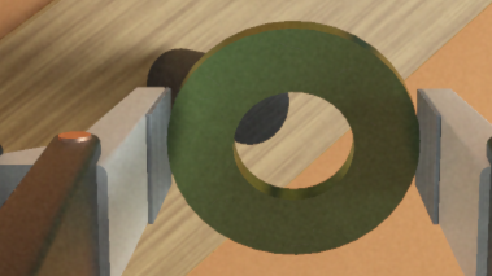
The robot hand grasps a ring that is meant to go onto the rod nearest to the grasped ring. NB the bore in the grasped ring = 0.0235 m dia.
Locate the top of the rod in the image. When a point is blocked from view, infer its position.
(252, 104)
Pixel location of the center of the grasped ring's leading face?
(293, 136)
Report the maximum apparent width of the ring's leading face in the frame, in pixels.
247 px
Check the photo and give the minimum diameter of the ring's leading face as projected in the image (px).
220 px
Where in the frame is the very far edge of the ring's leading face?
(399, 188)
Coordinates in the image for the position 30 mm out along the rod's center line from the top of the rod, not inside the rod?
(322, 125)
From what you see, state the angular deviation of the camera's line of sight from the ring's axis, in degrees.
26°
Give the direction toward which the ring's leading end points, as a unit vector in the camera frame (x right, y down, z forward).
[0.00, -0.39, 0.92]
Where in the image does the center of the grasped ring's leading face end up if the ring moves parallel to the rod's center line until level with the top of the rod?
(265, 127)
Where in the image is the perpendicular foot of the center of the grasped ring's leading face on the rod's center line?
(280, 112)
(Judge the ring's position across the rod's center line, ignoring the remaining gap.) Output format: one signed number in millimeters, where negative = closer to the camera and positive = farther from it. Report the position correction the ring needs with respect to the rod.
-4.5
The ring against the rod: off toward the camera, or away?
away
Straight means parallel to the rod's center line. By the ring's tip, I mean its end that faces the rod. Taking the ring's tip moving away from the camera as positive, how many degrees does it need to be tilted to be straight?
-20°
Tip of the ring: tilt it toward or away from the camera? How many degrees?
Toward, 20°
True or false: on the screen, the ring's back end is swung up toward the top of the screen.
False
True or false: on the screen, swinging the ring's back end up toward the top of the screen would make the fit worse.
False
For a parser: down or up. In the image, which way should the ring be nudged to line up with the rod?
up
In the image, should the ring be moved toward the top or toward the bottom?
Top
